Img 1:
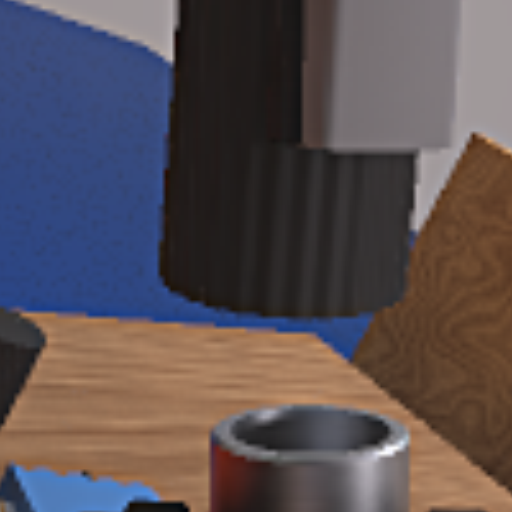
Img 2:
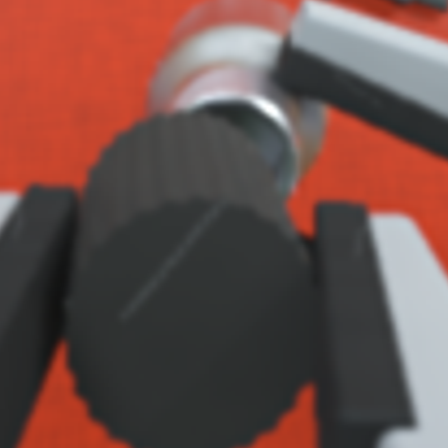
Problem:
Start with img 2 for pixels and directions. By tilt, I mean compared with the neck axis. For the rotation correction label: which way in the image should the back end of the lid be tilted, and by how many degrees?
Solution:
Left, 8°

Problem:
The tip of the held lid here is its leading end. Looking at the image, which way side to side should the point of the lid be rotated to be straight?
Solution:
Right

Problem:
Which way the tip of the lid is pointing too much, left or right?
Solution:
It points too much to the left.

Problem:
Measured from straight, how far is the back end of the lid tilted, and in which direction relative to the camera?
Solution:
2°, toward the camera

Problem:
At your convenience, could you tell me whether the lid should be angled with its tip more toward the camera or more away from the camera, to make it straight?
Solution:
Toward

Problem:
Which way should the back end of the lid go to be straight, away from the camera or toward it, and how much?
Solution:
Away from the camera, 2 degrees.

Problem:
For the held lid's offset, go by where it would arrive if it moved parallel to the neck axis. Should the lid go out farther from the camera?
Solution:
No

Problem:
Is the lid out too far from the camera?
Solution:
Yes

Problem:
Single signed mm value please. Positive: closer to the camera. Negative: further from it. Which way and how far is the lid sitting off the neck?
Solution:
-2.1

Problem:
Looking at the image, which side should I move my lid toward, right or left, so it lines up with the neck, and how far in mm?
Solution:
Right, 5.3 mm

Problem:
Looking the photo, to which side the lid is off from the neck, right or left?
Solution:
Left

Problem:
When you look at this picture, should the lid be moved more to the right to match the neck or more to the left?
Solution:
right
